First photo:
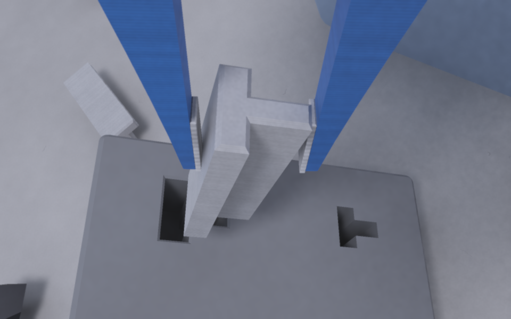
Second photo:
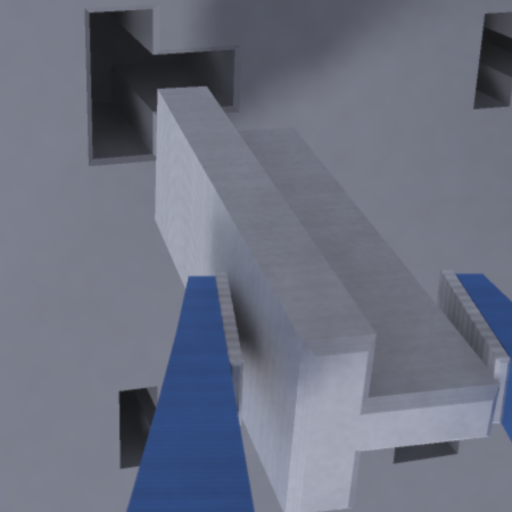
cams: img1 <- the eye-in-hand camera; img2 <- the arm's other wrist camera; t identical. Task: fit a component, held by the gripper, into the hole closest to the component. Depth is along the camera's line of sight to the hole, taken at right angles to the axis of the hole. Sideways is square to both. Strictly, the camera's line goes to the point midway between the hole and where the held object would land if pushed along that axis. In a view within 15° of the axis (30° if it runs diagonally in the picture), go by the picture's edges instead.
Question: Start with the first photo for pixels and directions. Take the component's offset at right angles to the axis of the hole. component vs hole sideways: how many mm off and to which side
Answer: 6 mm, right

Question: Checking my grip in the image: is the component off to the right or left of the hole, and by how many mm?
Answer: Right, 6 mm

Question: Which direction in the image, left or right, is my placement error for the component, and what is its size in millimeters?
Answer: Right, 6 mm

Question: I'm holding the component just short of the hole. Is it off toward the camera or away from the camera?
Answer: It's off toward the camera.

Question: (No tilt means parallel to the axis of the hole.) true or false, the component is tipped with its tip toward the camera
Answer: false

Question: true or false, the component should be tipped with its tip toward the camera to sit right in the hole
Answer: true

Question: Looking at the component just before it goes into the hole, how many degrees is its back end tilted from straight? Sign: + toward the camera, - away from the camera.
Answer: +6°
